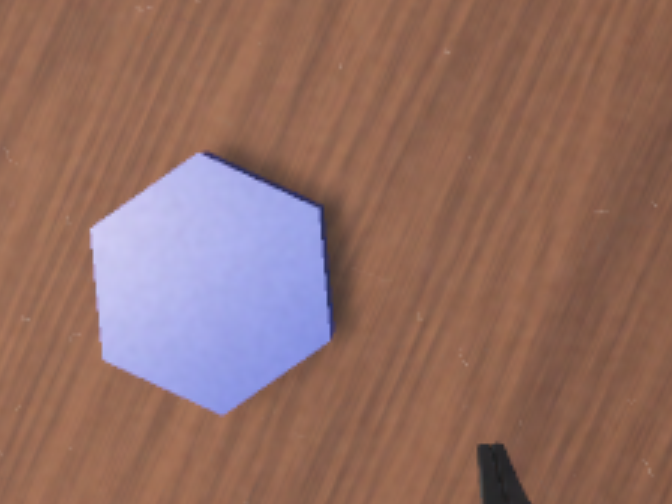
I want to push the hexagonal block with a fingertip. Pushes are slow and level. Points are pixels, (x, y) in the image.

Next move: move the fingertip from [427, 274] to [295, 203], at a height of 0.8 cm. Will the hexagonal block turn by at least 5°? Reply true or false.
true
